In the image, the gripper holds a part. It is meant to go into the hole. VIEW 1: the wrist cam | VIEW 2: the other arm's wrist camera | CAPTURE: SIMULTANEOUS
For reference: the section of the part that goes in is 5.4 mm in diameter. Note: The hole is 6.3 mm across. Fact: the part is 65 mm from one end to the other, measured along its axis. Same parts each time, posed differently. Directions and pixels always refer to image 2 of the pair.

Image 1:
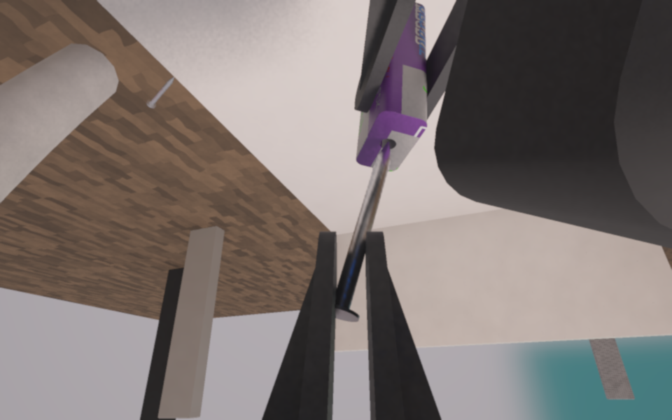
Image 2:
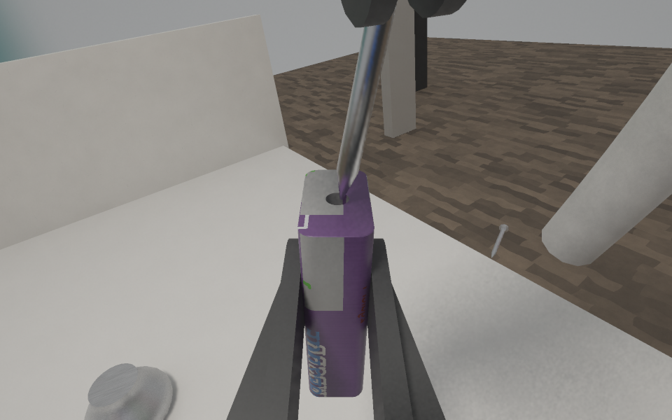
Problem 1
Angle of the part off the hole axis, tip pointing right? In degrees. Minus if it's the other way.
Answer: -10

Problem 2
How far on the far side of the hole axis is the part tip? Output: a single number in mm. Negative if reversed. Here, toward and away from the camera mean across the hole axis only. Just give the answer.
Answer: -3.1
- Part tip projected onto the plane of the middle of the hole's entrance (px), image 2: [341, 205]

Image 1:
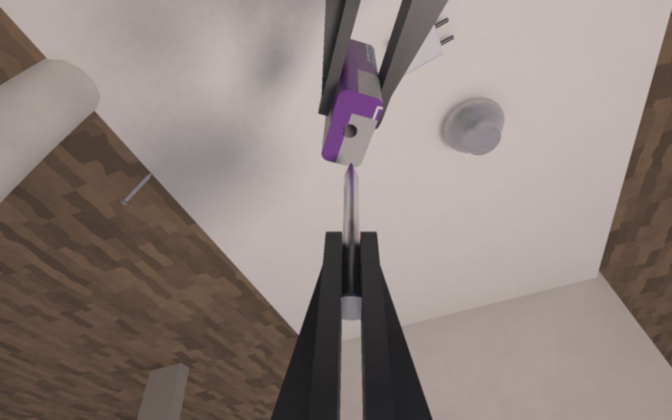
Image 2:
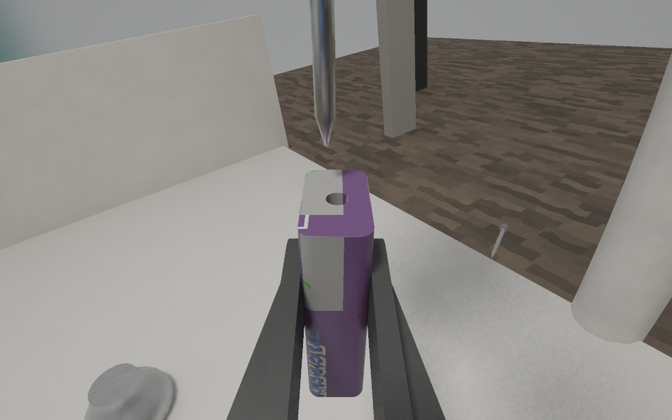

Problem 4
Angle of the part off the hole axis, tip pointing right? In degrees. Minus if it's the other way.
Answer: 1

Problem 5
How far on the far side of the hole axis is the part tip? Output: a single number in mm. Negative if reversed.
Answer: 7.6
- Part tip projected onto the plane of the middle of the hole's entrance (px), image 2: [327, 184]

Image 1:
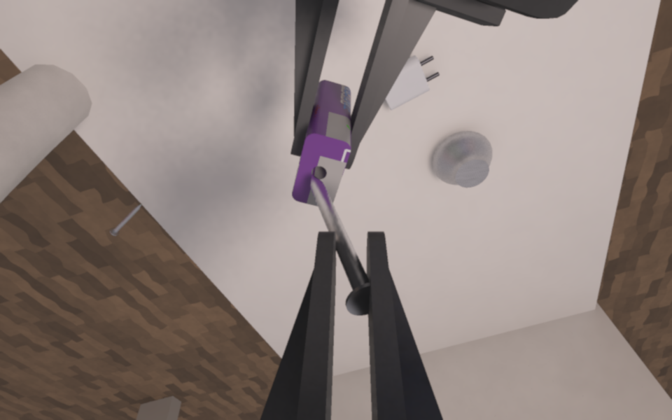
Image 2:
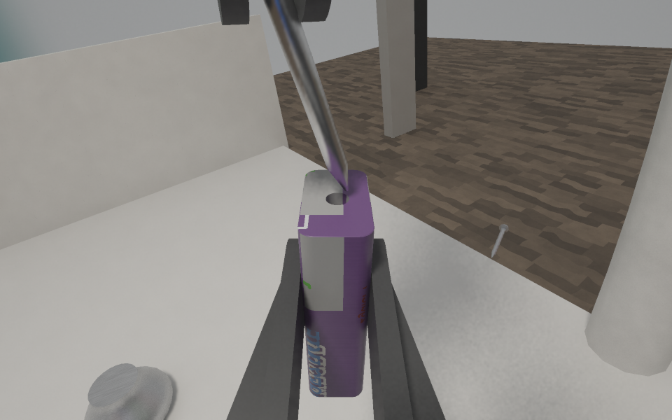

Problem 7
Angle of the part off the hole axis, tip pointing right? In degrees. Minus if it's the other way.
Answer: 17

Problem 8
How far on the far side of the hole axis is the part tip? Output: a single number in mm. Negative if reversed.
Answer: 0.8
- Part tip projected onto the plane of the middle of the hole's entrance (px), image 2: [346, 197]

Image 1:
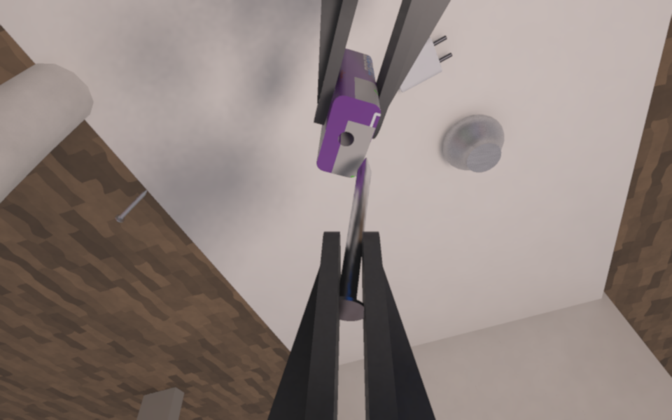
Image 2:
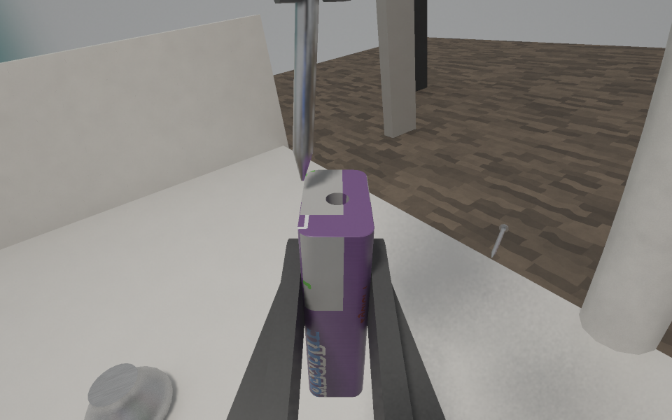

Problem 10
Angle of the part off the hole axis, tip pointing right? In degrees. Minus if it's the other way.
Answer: -4

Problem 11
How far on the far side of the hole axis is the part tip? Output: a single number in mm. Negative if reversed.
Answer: 4.6
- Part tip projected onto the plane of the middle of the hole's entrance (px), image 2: [303, 190]
